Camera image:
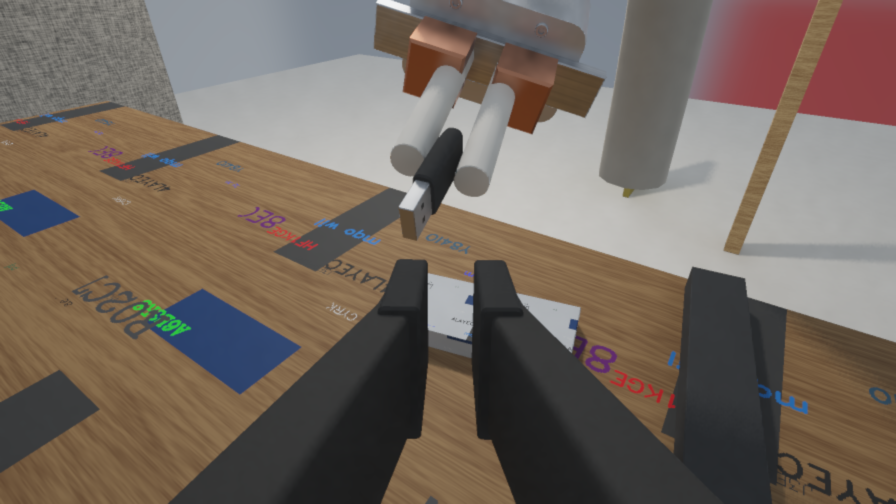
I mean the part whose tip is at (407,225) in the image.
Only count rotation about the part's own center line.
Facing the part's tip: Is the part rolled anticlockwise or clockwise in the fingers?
Anticlockwise
